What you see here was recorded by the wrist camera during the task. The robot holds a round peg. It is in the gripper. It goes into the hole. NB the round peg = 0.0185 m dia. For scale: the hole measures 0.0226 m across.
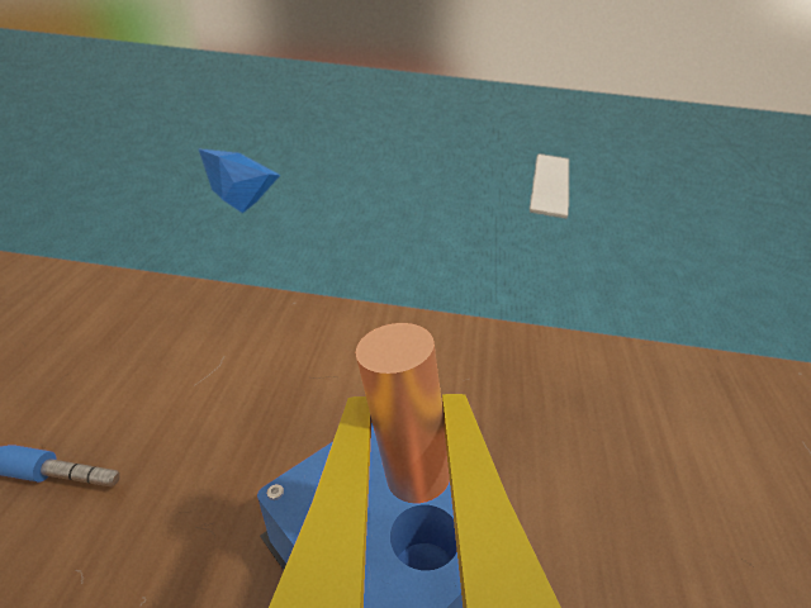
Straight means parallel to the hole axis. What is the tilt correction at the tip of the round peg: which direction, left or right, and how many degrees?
Left, 7°
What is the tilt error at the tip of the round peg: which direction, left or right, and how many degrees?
Right, 7°
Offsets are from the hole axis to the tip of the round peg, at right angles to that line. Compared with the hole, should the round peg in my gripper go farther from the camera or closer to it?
It should go farther from the camera.
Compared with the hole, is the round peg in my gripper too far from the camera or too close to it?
It's too close to the camera.
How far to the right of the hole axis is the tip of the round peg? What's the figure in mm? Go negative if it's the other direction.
-2.1
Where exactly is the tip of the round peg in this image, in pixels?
(418, 474)
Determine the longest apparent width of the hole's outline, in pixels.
70 px
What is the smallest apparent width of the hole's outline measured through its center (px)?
65 px
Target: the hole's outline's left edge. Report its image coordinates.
(390, 535)
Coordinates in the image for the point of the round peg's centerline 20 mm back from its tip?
(409, 425)
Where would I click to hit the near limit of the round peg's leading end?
(418, 503)
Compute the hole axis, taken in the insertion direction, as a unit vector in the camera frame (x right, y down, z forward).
[0.01, 0.84, 0.55]
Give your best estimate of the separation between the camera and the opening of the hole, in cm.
18.0 cm
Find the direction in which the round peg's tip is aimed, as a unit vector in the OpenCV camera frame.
[0.13, 0.83, 0.55]
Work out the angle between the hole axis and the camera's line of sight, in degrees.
32 degrees
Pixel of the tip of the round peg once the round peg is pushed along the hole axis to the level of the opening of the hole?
(418, 539)
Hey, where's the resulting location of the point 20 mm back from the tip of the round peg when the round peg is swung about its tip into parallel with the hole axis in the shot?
(418, 425)
